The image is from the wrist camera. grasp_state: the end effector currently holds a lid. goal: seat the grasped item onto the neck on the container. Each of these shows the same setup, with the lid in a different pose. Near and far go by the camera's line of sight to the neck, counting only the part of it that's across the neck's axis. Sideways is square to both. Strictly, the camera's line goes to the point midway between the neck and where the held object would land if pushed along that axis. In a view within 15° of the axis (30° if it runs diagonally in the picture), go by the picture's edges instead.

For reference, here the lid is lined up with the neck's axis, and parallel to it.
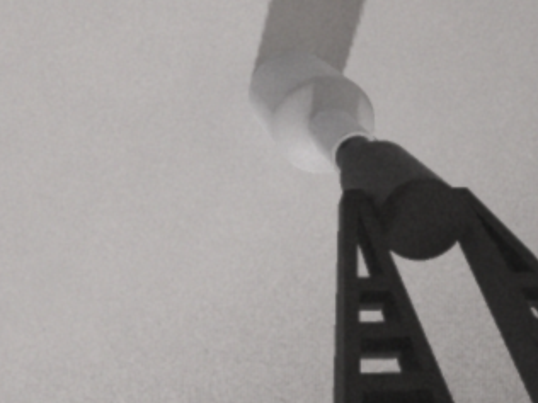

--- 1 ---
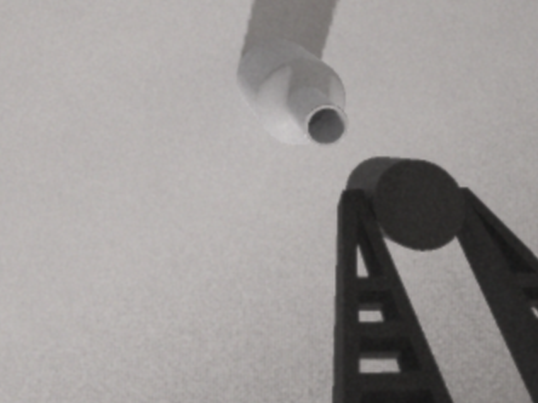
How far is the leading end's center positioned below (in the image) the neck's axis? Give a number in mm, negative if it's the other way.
3
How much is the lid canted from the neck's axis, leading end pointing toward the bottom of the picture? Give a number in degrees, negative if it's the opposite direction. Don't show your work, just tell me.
19.7
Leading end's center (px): (384, 195)
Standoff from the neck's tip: 38 mm

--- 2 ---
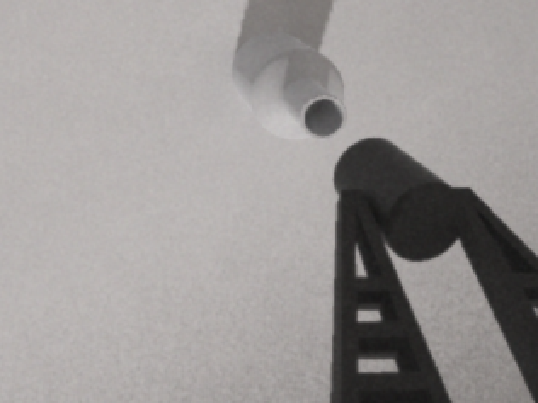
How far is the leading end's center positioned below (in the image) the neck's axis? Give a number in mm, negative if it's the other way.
3
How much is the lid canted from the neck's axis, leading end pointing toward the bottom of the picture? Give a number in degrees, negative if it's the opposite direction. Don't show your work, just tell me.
-5.0
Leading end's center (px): (368, 172)
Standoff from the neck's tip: 30 mm

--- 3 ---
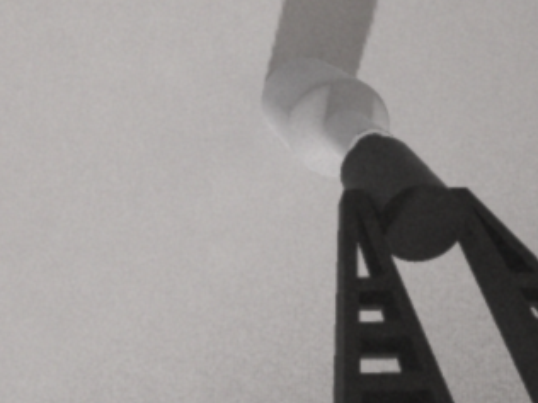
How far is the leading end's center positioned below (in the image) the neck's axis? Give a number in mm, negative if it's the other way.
0
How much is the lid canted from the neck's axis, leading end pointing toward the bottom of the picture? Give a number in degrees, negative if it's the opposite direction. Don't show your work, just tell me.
-9.4
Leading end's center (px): (377, 170)
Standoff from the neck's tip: 12 mm

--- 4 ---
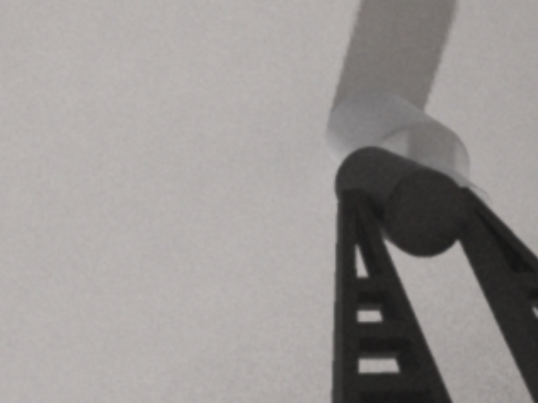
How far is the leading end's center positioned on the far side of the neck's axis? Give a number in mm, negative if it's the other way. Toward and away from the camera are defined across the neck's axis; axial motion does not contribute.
-24
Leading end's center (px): (370, 183)
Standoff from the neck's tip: 4 mm

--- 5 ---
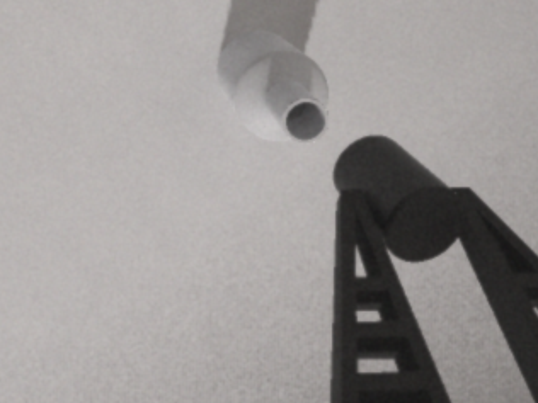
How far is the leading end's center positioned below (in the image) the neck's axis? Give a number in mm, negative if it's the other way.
2
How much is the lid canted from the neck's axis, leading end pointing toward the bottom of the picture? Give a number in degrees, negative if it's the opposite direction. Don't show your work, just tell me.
-8.1
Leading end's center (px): (368, 168)
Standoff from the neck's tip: 28 mm

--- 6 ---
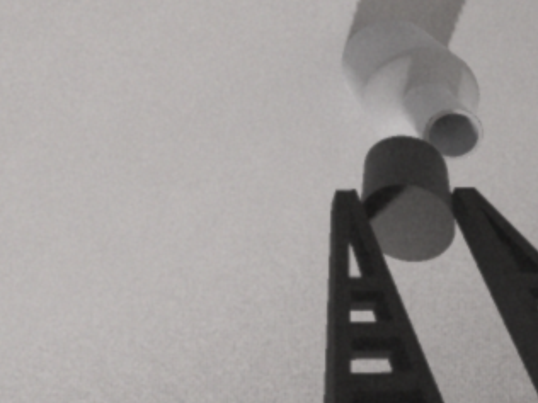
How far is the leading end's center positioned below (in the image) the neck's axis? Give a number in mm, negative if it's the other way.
7
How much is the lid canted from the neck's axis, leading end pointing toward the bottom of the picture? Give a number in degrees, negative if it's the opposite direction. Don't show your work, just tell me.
-5.3
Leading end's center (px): (404, 169)
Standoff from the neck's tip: 5 mm
